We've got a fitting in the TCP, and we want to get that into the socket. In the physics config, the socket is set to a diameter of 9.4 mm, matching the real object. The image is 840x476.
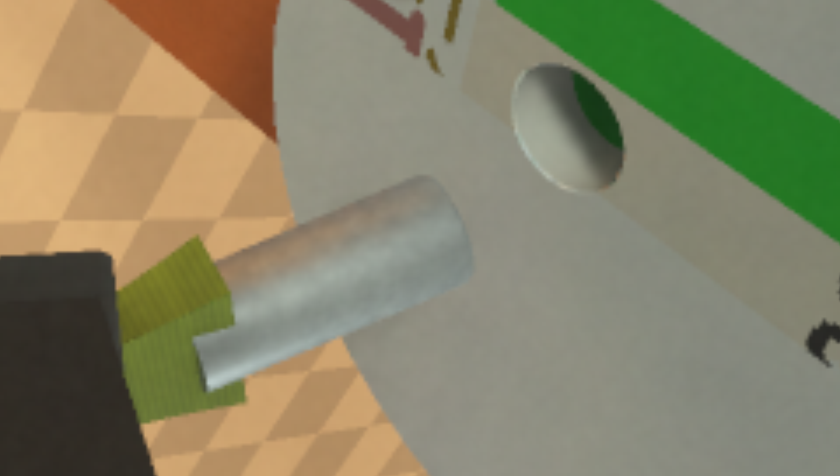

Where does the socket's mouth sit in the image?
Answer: [565, 129]
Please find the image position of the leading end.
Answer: [445, 227]
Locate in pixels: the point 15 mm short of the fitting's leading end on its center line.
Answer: [243, 313]
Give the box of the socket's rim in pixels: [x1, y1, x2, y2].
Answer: [513, 65, 621, 192]
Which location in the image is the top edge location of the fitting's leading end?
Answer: [422, 175]
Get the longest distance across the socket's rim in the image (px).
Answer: 139
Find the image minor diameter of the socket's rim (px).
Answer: 93
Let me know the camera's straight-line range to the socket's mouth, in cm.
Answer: 12.4 cm
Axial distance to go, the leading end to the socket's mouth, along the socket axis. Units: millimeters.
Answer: 8.6 mm
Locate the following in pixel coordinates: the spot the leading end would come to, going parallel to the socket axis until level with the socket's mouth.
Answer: [539, 171]
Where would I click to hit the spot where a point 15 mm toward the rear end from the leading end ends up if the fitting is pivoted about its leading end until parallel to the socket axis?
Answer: [274, 329]
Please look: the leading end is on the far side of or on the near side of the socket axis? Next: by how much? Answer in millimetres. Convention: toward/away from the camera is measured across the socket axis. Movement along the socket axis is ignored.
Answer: 4.7 mm to the far side
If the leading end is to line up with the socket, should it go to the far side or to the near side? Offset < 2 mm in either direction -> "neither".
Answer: Near side
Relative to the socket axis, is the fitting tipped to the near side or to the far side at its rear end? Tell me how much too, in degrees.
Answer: 16.4 deg to the far side
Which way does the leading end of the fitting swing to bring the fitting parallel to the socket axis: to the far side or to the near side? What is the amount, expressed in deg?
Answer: 16.4 deg to the far side
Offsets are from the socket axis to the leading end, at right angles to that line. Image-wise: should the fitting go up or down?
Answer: Up
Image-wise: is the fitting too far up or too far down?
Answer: Too far down
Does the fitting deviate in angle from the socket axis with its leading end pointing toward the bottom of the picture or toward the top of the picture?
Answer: Down
